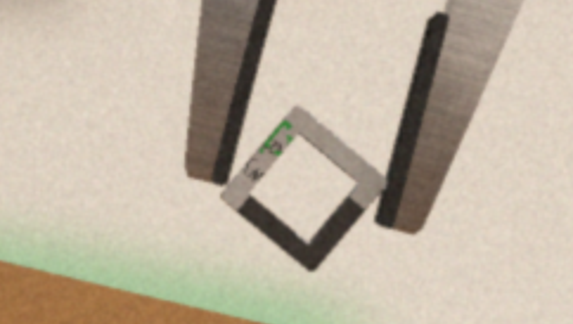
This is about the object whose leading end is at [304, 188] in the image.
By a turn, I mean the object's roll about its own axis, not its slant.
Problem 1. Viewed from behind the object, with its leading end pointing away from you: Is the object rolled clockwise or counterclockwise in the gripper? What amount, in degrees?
25° counterclockwise

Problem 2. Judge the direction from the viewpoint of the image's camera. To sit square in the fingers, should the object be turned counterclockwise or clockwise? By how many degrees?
25° counterclockwise

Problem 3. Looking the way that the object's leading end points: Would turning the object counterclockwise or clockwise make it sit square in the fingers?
clockwise
